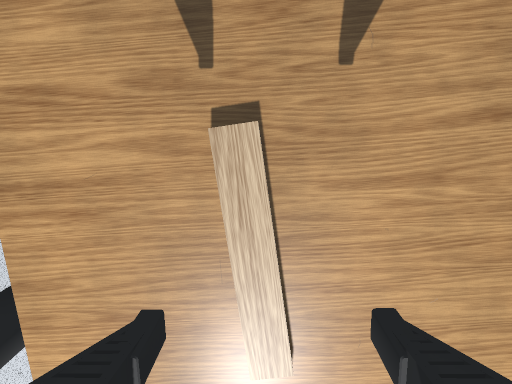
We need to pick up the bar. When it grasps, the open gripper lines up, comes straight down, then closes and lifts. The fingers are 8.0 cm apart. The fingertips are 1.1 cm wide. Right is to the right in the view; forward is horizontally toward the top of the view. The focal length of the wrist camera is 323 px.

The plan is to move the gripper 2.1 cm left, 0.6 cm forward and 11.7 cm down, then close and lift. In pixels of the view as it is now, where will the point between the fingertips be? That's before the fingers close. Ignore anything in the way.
(236, 224)

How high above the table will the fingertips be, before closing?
0.6 cm

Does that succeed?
Yes

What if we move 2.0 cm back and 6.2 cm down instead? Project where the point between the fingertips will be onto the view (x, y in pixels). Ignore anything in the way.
(265, 292)
